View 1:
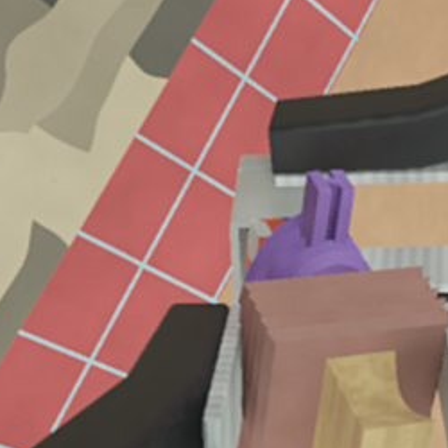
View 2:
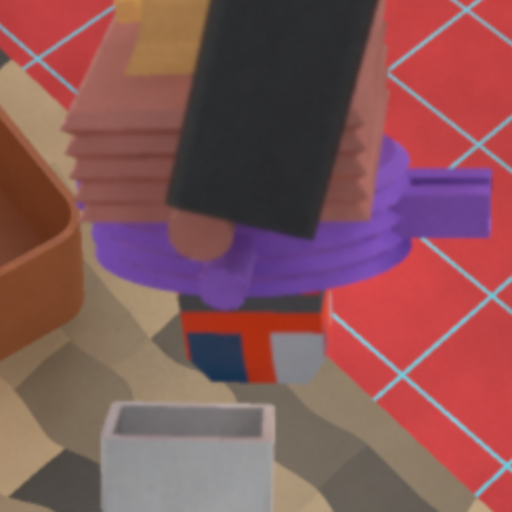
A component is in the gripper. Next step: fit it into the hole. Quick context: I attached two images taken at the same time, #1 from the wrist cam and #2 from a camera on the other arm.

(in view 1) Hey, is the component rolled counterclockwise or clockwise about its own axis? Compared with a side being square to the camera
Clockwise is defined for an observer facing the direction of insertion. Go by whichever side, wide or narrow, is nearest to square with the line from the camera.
Clockwise
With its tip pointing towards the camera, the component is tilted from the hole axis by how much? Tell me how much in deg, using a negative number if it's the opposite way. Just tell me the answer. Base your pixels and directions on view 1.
3.0
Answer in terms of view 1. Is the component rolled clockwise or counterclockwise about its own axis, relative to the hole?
Clockwise
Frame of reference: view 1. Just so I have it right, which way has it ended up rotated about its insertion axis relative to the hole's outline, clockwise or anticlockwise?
Clockwise
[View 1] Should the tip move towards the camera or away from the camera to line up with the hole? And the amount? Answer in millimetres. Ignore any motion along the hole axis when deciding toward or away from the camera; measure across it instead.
Away, 7.8 mm
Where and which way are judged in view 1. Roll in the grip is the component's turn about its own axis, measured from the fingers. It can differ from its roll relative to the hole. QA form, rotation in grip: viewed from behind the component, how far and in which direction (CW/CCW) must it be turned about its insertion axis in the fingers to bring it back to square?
8.0° CCW
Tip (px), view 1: (265, 248)
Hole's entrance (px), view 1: (270, 272)
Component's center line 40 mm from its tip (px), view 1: (360, 429)
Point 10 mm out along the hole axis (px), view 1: (267, 308)
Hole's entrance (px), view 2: (189, 421)
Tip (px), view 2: (263, 366)
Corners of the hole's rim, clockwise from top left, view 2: (122, 405), (263, 407), (261, 438), (111, 435)
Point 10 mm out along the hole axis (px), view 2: (189, 332)
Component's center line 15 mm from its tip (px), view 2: (250, 249)
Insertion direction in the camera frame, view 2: [0.01, 0.94, 0.35]
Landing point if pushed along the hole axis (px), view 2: (263, 421)
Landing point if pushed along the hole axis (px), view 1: (267, 227)
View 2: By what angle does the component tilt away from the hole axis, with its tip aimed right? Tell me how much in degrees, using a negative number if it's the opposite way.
6.0
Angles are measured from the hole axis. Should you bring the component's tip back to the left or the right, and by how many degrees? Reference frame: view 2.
The left, 6.0°
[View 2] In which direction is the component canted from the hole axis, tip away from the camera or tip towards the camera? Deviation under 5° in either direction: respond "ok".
Away
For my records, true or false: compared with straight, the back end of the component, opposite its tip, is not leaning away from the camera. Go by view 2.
True
